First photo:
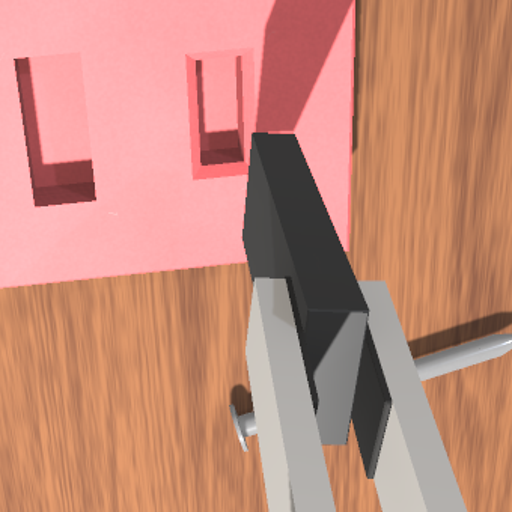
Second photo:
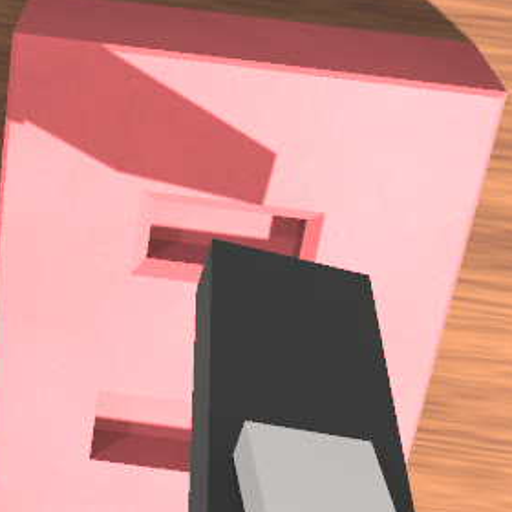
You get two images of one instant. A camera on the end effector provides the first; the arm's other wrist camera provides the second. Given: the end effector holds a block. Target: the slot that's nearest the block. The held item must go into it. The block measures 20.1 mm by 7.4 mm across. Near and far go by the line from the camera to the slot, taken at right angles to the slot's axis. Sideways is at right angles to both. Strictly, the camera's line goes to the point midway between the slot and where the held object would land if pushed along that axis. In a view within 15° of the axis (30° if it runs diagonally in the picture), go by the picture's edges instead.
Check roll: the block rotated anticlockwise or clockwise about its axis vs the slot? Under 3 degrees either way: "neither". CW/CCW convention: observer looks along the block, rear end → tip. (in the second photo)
clockwise
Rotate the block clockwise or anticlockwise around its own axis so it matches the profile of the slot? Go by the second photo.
anticlockwise
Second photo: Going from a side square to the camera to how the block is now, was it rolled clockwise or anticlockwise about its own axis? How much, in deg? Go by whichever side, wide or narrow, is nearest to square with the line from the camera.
clockwise, 21 degrees
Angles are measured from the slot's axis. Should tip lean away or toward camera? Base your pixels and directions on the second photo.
away
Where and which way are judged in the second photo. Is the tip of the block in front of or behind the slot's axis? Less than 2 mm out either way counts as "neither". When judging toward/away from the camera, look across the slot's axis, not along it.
in front
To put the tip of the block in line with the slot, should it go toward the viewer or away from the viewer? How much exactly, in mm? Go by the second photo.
away, 3.0 mm
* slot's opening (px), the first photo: (222, 115)
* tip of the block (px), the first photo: (267, 186)
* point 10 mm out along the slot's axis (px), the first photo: (230, 134)
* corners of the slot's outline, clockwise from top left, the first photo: (196, 63), (243, 58), (246, 165), (202, 169)
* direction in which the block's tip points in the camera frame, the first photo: [-0.01, -0.47, 0.88]
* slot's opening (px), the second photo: (225, 244)
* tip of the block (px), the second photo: (281, 281)
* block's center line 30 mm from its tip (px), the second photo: (291, 409)
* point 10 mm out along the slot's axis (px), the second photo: (226, 272)
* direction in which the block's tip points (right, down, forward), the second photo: [0.11, -0.55, 0.83]
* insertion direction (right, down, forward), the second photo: [0.10, -0.50, 0.86]
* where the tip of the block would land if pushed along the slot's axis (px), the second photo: (273, 219)
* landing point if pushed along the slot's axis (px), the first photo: (246, 142)
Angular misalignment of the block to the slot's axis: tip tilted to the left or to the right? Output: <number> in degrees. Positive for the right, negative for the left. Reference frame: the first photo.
3
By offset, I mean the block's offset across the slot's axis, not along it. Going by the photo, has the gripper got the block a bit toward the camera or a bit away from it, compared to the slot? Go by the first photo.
A bit away from the camera, 7.2 mm.
